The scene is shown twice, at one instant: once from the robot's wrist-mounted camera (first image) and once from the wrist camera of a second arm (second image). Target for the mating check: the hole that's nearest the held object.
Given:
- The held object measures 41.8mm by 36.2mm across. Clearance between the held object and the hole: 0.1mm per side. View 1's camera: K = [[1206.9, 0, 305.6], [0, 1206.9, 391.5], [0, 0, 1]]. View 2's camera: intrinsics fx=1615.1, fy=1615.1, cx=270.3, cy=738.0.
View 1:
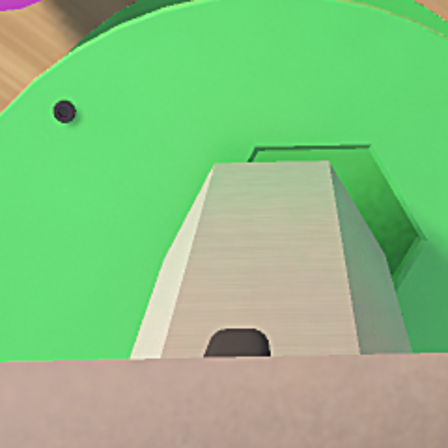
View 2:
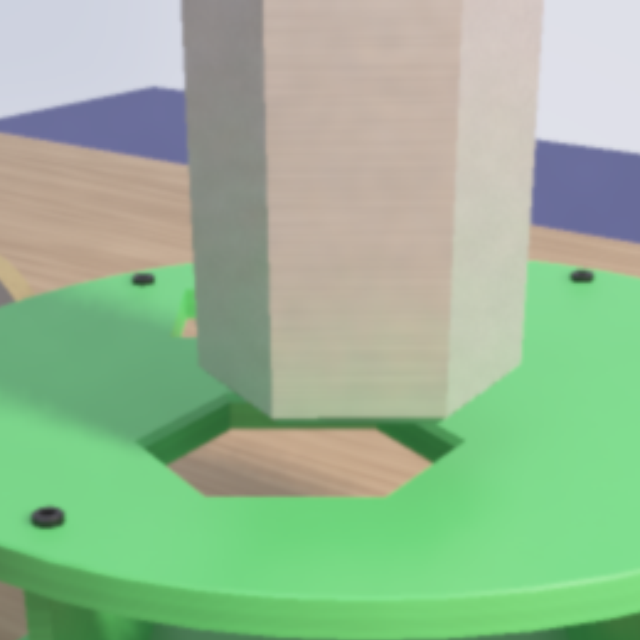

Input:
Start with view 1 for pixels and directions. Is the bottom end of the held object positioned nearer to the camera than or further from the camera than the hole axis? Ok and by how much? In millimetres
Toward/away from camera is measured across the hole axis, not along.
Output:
Nearer, 0.4 mm

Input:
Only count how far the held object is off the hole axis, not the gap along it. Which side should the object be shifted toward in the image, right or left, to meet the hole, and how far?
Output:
Right, 7.8 mm

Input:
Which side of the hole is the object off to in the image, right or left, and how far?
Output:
Left, 7.8 mm

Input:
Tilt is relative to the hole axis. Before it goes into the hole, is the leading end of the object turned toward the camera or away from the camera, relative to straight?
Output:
away

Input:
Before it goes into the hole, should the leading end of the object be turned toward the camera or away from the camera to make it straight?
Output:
toward

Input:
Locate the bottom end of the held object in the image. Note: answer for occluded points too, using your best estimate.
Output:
[274, 255]

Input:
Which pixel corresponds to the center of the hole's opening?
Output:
[315, 242]

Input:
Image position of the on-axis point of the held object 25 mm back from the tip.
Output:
[273, 295]

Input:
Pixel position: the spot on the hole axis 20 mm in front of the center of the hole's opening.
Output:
[317, 274]

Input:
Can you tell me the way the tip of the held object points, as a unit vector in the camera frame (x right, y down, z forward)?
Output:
[-0.01, -0.38, 0.93]

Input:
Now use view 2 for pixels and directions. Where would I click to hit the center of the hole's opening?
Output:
[299, 441]

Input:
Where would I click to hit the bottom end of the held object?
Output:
[358, 373]

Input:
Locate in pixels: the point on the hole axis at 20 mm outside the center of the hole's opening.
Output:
[297, 291]

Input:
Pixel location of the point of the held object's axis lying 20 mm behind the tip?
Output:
[359, 217]

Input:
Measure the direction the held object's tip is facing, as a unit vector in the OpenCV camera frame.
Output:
[0.02, 0.84, 0.54]

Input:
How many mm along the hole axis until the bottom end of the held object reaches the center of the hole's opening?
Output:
9.4 mm

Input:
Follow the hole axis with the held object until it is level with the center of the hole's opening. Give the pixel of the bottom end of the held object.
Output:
[358, 442]

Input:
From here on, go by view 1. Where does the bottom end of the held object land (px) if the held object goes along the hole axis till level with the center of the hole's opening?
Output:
[275, 241]

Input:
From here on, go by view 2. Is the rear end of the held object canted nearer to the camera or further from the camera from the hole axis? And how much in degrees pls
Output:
Nearer, 2°

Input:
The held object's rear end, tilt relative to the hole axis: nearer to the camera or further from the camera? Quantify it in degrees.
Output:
Nearer, 2°
